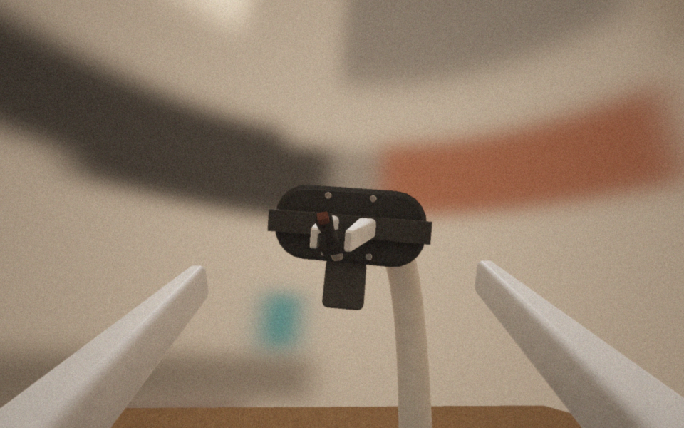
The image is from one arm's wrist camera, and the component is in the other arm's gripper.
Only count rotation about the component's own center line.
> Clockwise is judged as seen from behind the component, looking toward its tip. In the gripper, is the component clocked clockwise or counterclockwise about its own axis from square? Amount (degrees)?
clockwise, 18°
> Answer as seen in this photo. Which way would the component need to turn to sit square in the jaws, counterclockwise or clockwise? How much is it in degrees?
clockwise, 18°
